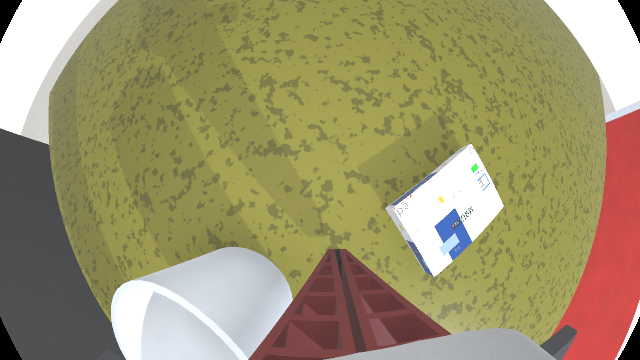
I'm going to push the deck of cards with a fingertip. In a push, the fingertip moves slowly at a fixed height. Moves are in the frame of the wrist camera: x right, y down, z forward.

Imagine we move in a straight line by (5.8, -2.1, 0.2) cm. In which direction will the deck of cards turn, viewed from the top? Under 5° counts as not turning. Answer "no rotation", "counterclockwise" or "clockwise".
no rotation
